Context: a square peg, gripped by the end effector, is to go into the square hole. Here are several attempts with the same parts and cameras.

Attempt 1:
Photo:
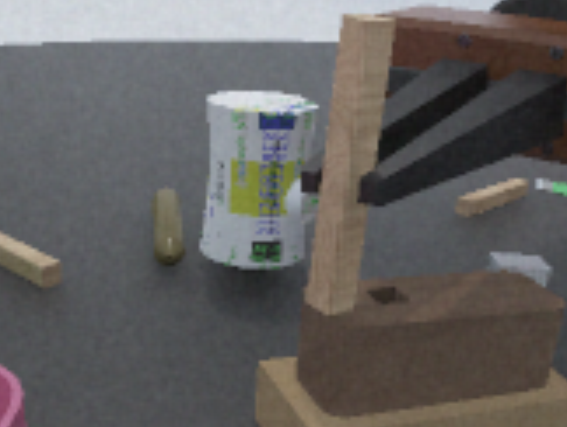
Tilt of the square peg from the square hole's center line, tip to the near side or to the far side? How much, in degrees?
far side, 2.7°

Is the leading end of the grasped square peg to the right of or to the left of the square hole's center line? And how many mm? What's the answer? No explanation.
left, 14.4 mm

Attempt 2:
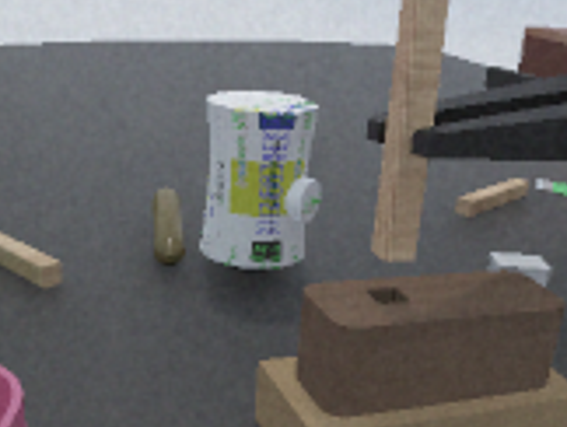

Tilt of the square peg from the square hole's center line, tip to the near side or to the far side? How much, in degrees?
near side, 0.1°

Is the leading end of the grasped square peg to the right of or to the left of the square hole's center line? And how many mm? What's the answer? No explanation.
left, 0.1 mm

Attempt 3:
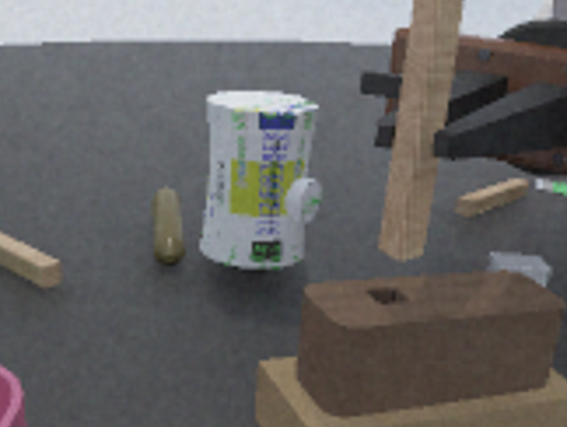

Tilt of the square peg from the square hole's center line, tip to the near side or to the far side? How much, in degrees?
far side, 5.4°

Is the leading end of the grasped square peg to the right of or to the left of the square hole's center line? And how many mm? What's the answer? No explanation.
right, 1.8 mm

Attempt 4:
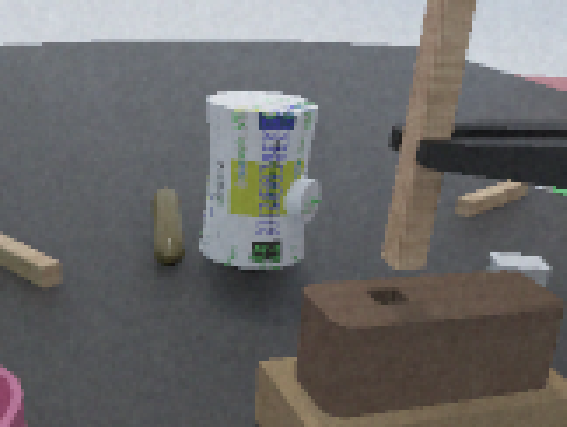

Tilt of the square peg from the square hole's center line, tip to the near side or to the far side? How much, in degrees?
far side, 4.4°

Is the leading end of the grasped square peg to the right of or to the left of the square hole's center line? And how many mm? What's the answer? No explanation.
right, 2.8 mm

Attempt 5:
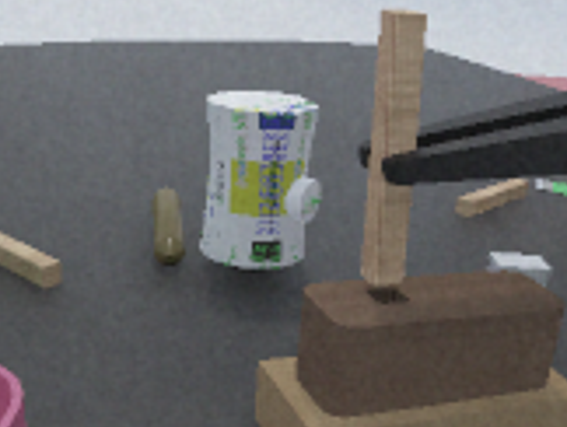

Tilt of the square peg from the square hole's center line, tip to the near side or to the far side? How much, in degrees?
far side, 0.9°

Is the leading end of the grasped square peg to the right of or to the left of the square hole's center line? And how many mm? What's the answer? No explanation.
left, 2.2 mm
